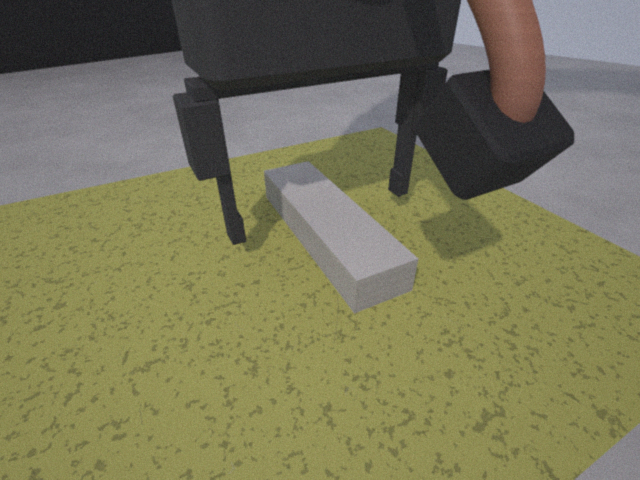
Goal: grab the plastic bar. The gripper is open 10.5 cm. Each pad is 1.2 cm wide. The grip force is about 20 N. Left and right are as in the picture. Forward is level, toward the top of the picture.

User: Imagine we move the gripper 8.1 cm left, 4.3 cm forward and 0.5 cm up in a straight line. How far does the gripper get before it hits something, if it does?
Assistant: About 6.2 cm
